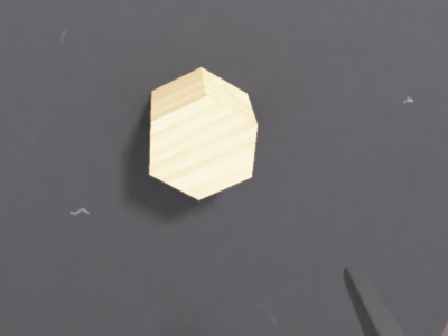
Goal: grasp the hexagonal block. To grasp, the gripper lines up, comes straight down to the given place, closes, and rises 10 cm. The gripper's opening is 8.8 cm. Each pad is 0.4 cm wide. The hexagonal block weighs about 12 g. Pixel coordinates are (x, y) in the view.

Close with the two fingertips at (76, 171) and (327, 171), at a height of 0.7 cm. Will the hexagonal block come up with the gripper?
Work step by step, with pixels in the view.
Way in: clear.
The fingers overlap it by 1.5 cm from their tips.
They only catch its edge, so the first finger pushes it aside.
Answer: No
